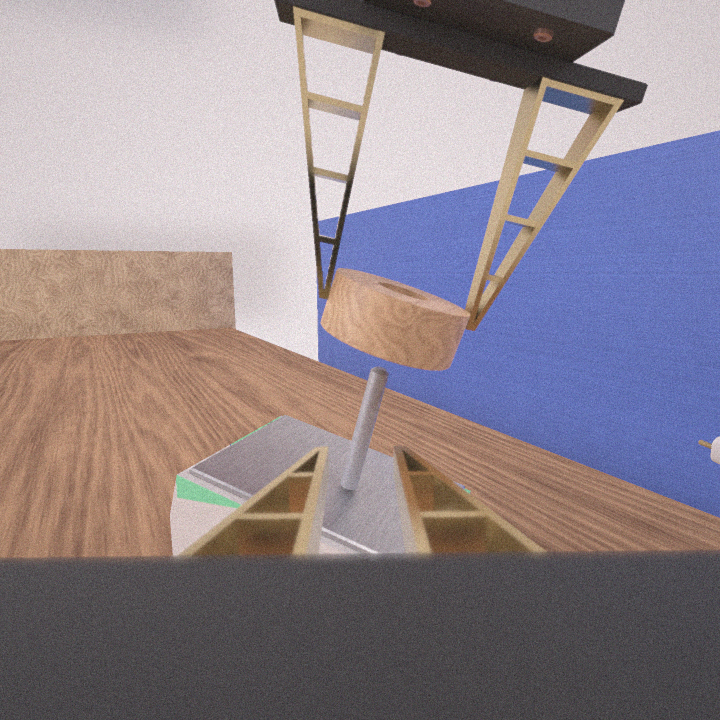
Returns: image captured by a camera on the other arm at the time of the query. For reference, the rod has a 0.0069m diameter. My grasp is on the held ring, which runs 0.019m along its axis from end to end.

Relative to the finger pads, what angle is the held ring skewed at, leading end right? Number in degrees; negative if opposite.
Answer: -5
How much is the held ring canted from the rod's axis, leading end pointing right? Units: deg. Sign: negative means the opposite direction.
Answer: -4
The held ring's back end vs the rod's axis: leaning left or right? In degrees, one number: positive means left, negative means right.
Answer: -4
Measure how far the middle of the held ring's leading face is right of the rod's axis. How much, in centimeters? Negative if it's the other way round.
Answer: -0.08
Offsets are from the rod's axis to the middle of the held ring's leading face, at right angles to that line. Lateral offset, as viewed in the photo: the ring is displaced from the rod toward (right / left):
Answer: Left
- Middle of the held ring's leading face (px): (385, 342)
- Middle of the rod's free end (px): (380, 368)
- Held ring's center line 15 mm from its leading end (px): (399, 302)
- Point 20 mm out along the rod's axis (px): (395, 315)
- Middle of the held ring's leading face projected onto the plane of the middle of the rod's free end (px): (378, 367)
